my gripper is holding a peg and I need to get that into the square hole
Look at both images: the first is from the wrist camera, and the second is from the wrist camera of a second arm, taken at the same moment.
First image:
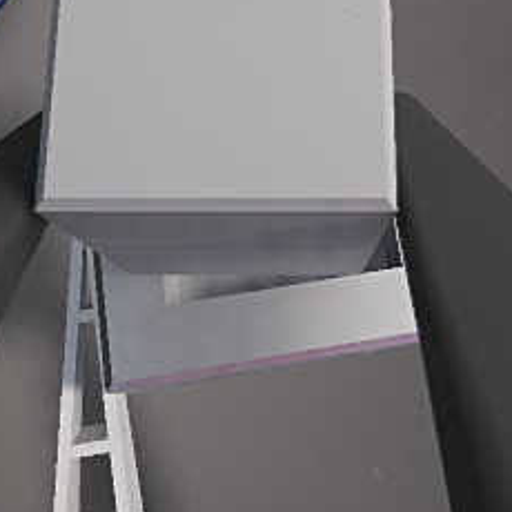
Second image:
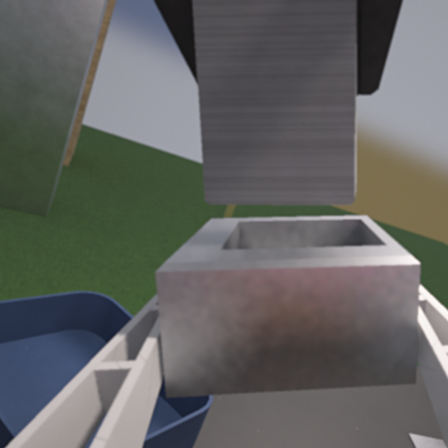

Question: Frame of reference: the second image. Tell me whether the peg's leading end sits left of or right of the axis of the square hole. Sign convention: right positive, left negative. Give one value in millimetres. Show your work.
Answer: Tip at [290, 196], square hole at [302, 231]
Gap along the axis ≈ 11.7 mm
Pushed straight in, it lands at [291, 232]
Its miss has a component of 10.9 px left
Scale that way ≈ 3.07 px/mm
Offset = 10.9 / 3.07 = 3.6 mm
So: -3.6
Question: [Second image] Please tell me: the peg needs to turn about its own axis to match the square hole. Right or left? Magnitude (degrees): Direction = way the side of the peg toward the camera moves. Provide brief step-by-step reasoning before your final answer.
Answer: Across its tip, its midline runs from [230, 196] to [351, 196]
Matched to the square hole, that would run from [228, 197] to [351, 195]
So it's rolled about 9° left
So: Right, 9°
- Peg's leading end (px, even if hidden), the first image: [247, 163]
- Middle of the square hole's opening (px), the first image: [267, 169]
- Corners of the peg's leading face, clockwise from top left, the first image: [148, 64], [349, 64], [353, 269], [138, 269]
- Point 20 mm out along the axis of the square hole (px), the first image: [264, 146]
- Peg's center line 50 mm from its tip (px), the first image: [231, 89]
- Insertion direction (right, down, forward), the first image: [0.00, 0.33, 0.94]
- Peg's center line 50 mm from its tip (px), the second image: [286, 29]
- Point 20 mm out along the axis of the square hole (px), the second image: [301, 170]
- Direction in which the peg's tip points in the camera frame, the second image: [0.01, 0.98, 0.20]
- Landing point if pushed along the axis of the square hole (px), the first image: [250, 175]
